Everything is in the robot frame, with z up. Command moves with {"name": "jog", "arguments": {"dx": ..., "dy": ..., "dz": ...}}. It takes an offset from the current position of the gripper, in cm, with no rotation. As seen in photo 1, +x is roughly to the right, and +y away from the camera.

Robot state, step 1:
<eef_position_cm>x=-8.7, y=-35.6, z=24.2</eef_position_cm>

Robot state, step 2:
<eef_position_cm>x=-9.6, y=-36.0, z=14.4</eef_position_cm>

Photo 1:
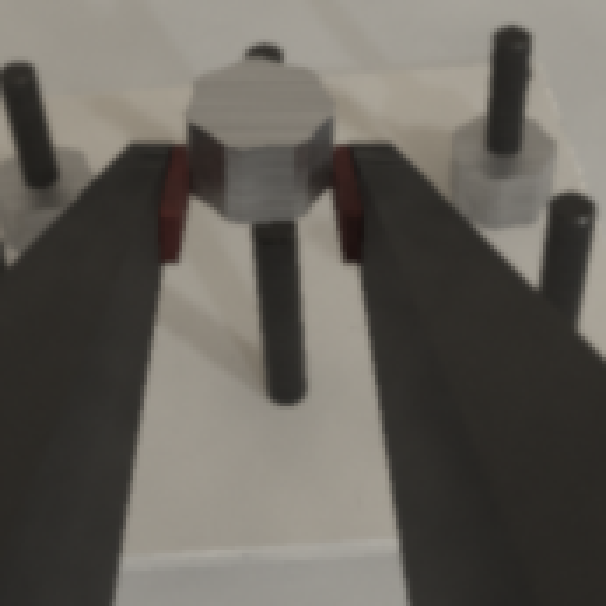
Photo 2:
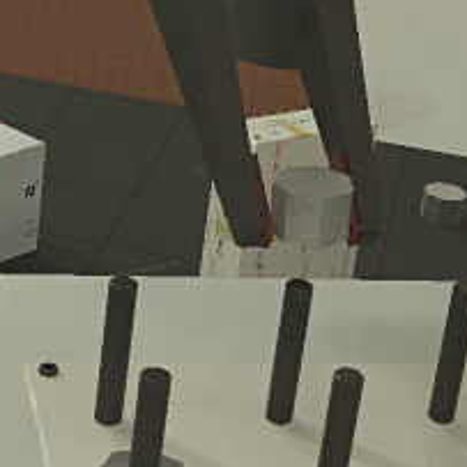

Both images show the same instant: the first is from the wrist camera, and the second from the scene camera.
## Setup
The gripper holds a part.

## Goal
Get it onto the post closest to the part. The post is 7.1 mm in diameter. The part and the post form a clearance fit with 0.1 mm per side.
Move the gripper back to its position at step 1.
{"name": "jog", "arguments": {"dx": 0.9, "dy": 0.4, "dz": 9.8}}
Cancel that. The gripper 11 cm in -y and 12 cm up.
{"name": "jog", "arguments": {"dx": 0.0, "dy": -11.0, "dz": 12.0}}
